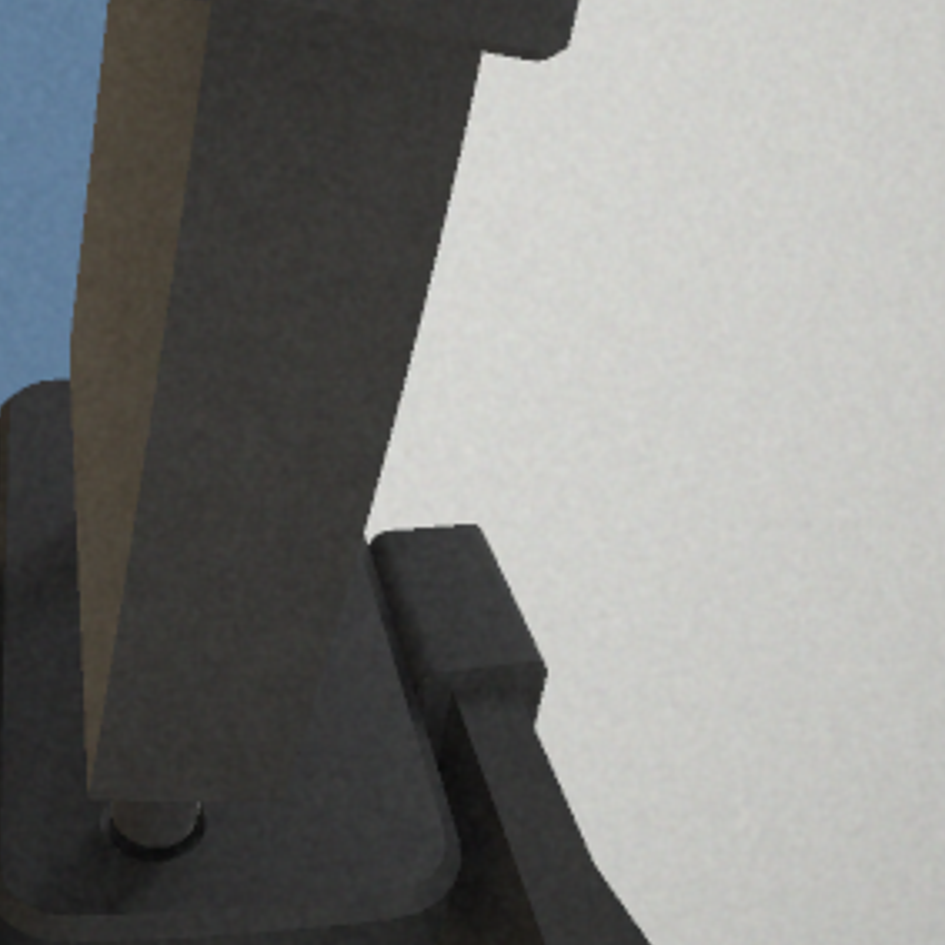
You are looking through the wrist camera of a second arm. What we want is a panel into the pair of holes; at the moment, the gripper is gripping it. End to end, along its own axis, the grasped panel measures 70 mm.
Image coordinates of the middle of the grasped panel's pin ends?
(137, 642)
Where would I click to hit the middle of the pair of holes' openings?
(137, 648)
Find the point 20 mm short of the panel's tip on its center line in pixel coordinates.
(174, 430)
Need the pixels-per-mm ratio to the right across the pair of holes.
13.4
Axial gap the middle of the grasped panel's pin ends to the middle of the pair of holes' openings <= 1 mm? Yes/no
Yes
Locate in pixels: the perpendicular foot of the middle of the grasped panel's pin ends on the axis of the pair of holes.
(137, 642)
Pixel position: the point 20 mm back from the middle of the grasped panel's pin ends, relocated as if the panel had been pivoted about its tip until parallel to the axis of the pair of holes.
(139, 427)
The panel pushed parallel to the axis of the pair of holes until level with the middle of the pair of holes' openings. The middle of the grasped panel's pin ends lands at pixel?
(137, 648)
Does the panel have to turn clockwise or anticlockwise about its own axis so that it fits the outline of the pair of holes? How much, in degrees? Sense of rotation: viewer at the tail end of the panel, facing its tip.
0 degrees
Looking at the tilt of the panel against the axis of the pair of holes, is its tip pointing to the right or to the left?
Left
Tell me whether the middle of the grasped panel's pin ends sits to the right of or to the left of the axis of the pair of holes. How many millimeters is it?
0 mm
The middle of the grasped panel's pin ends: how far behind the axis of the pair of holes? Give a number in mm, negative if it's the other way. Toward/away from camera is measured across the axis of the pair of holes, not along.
0
